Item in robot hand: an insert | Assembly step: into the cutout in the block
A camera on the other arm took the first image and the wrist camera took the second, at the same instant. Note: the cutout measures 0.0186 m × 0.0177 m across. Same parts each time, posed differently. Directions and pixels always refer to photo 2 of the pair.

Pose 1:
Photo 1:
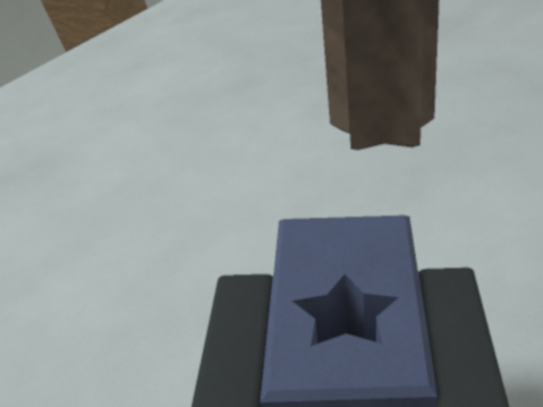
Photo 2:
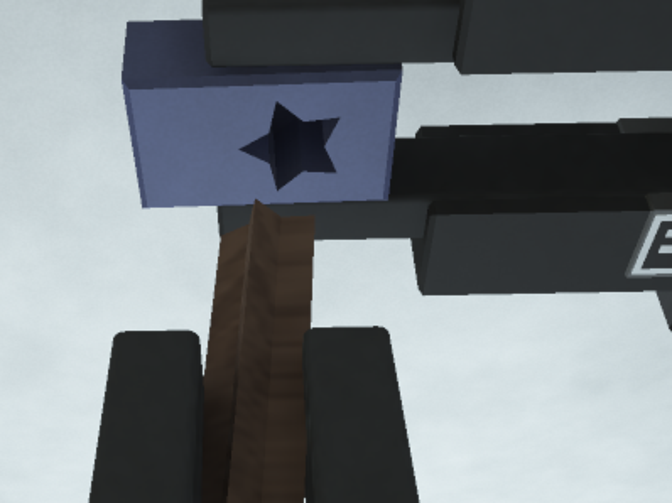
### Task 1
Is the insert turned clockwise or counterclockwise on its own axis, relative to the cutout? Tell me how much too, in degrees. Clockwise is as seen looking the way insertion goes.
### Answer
0°
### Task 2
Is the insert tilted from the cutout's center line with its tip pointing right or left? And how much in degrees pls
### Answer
Right, 5°
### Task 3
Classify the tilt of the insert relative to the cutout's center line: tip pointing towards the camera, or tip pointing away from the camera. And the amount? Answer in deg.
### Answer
Towards, 1°
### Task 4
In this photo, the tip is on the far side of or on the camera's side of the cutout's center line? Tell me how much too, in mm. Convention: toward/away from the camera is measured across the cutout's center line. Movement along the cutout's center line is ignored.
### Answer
Camera's side, 6.4 mm

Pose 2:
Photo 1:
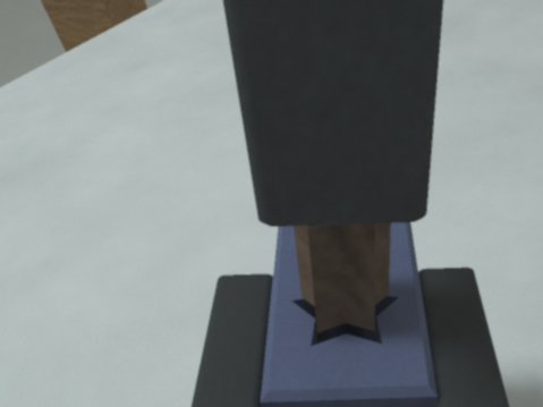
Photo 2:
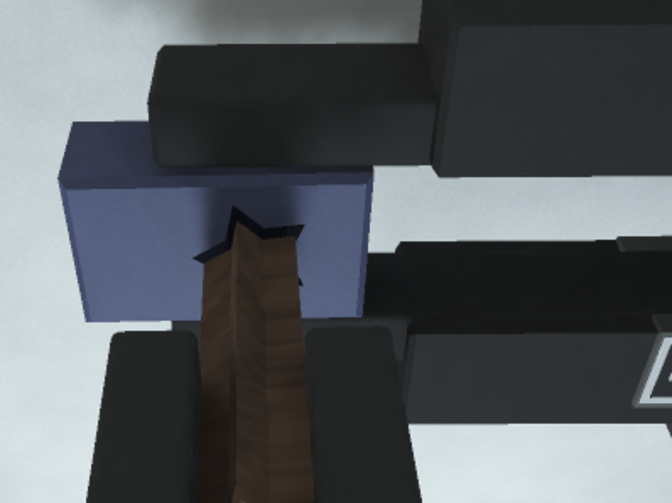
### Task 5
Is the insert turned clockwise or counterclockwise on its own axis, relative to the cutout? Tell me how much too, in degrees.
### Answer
0°
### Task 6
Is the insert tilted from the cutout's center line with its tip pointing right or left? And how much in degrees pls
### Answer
0°
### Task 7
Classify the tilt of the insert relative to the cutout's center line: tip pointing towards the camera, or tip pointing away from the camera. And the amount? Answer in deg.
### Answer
0°
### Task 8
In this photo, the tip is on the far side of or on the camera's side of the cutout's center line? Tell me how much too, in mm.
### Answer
0.0 mm

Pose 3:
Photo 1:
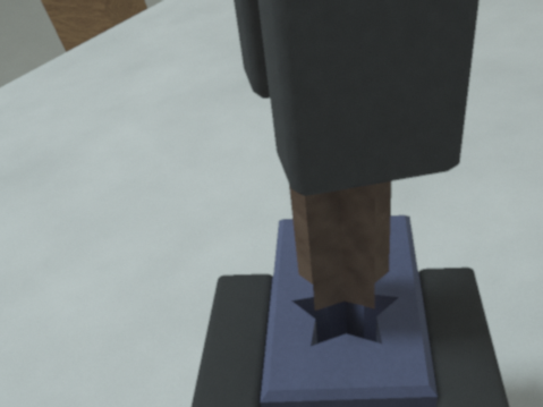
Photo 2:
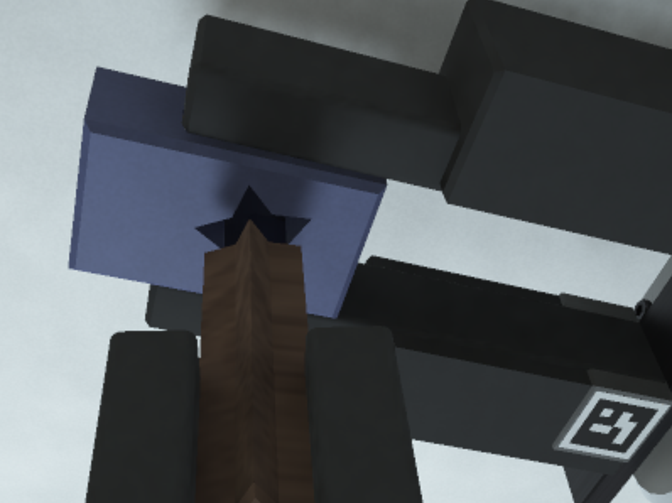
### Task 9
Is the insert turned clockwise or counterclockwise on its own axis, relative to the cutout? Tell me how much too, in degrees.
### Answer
0°
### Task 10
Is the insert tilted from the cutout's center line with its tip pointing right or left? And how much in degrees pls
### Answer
0°
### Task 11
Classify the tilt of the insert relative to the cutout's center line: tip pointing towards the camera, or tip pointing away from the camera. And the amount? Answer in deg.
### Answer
0°
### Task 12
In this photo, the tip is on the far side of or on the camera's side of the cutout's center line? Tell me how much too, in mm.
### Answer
0.0 mm

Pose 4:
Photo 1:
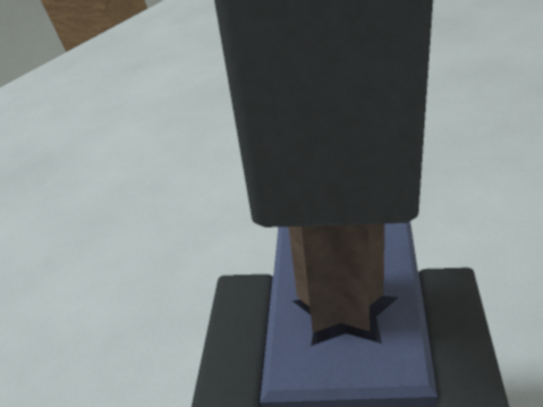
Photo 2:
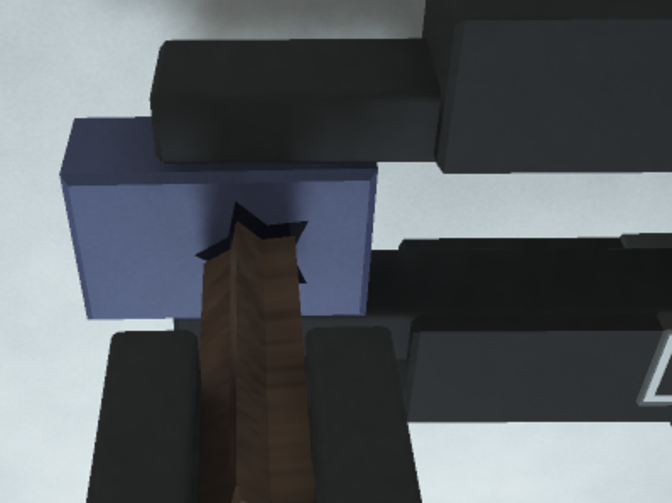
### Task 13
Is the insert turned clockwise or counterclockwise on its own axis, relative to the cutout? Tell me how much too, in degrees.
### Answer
0°
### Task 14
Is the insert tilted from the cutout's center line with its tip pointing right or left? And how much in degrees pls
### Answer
0°
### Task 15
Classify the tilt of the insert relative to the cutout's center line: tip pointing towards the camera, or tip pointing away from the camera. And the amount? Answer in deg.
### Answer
0°
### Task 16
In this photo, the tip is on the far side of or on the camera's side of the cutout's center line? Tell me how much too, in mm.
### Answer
Far side, 0.8 mm

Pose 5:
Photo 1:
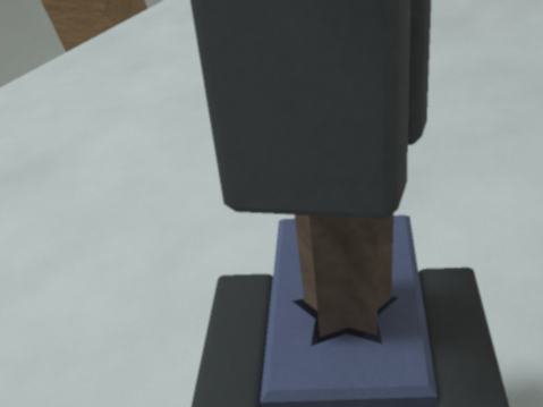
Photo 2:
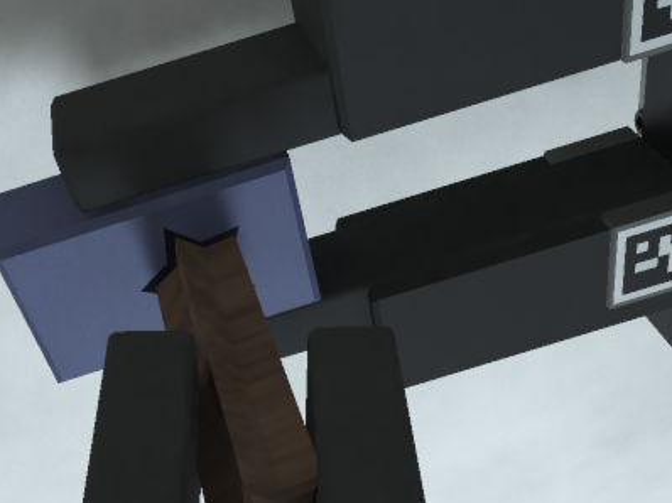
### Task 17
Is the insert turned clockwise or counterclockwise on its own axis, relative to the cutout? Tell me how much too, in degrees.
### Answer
0°
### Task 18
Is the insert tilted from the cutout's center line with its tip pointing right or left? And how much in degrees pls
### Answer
0°
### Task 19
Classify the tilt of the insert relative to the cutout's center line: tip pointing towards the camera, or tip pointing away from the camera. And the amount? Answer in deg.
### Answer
0°
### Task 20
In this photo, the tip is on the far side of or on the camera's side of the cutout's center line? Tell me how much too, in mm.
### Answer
Camera's side, 0.4 mm

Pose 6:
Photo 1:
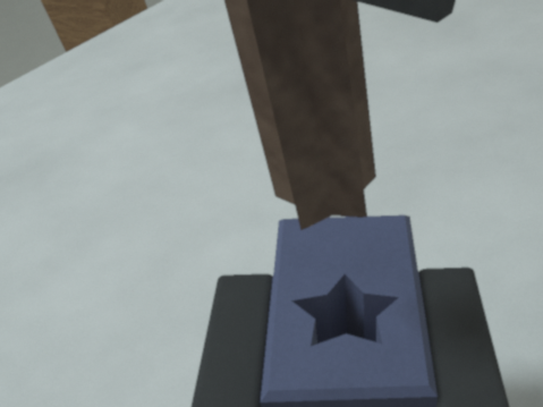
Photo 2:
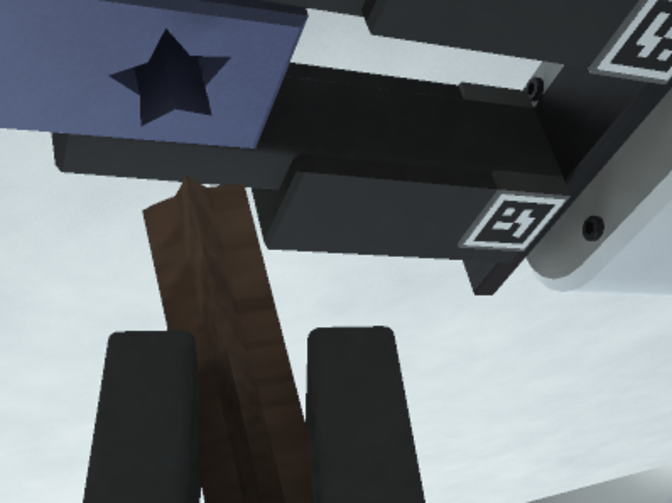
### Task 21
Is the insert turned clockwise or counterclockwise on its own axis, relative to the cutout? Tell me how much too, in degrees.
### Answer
Counterclockwise, 8°
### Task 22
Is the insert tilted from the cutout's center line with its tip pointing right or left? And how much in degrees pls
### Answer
0°
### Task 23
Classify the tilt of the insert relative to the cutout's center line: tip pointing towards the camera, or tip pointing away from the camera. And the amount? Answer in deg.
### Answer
Towards, 6°
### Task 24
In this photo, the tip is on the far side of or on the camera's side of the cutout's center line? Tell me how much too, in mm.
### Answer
Far side, 1.6 mm
